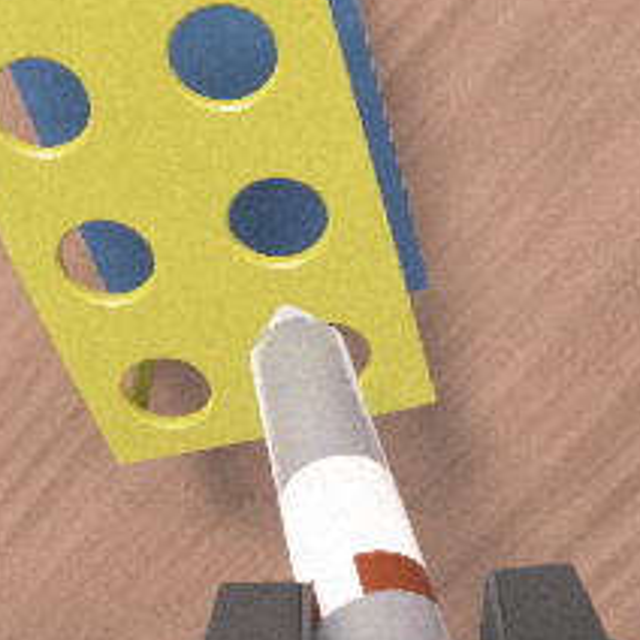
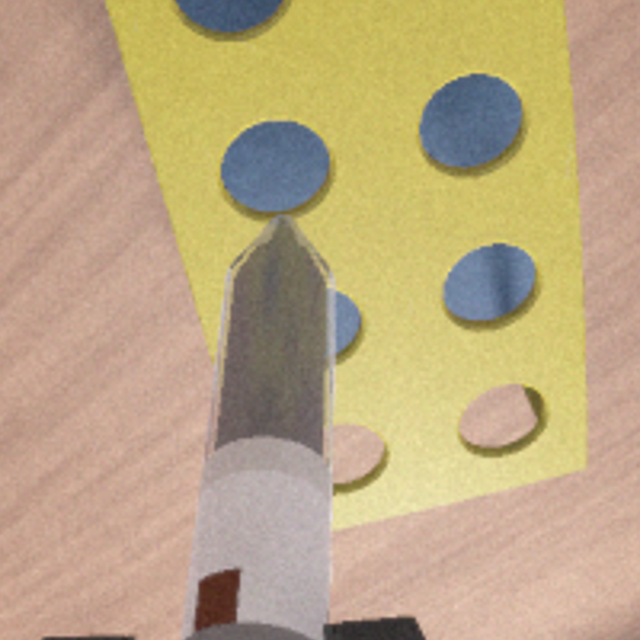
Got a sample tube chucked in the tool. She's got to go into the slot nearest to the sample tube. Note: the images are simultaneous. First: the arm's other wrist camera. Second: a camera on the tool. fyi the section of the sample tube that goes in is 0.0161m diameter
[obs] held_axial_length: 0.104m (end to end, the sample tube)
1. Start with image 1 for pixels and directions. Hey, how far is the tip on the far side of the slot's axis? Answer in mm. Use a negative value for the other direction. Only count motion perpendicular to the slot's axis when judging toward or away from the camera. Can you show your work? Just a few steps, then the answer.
Image 1: tip at (287, 314), slot at (278, 223)
Image 2: tip at (283, 224), slot at (276, 171)
Let g be the gap along the axis, d the offset away from image 1's camera, and s the offset to the right in image 1
s ≈ 2.1 mm
In image 1 it looks 16.2 mm out along the axis: 0.54 g + 0.84 d - 0.01 s = 16.2
In image 2 it looks 8.4 mm out along the axis: 0.49 g - 0.83 d - 0.27 s = 8.4
Solving: g = 24.4 mm, d = 3.6 mm
Answer: 3.6
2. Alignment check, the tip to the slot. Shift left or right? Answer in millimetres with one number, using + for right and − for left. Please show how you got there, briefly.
Tip at (287, 314), slot at (278, 223)
Gap along the axis ≈ 24.5 mm
Pushed straight in, it lands at (288, 239)
Its miss has a component of 10.6 px right
Scale that way ≈ 5.07 px/mm
Offset = 10.6 / 5.07 = 2.1 mm
Answer: -2.1
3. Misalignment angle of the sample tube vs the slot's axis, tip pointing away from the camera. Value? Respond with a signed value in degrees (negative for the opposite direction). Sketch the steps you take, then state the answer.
If it were straight, the sample tube would be seen about 38° from end-on
It's seen about 31° from end-on
Its tail end leans 38 - 31 = 7° towards the camera, so its tip points away from the camera
Answer: 7
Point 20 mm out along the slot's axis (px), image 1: (276, 283)
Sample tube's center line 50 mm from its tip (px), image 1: (337, 494)
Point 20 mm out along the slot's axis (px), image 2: (290, 229)
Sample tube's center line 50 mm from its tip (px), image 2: (267, 471)
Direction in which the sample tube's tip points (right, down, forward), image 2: [0.10, -0.62, 0.78]
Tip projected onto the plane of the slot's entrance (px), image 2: (266, 153)
